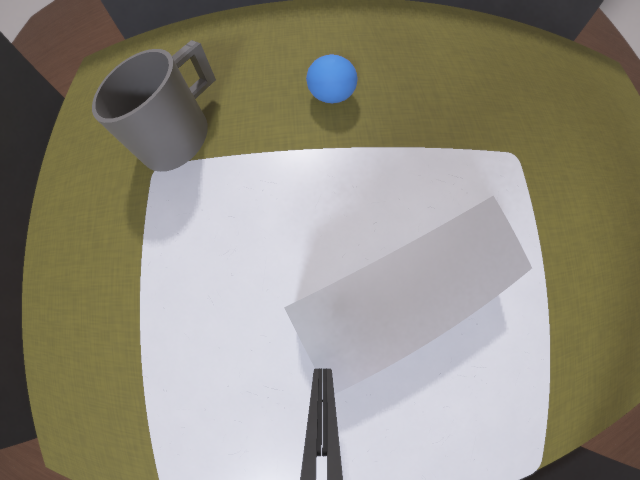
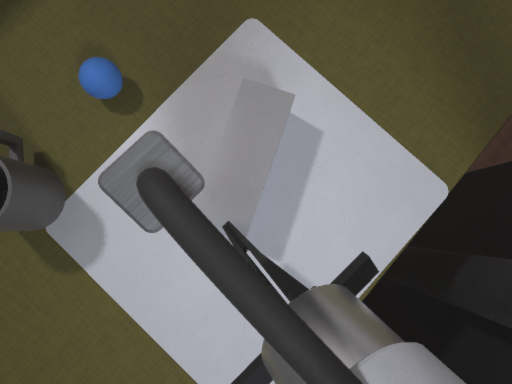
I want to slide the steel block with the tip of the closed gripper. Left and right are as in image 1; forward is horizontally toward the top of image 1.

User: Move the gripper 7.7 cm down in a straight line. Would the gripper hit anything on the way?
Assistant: Yes.
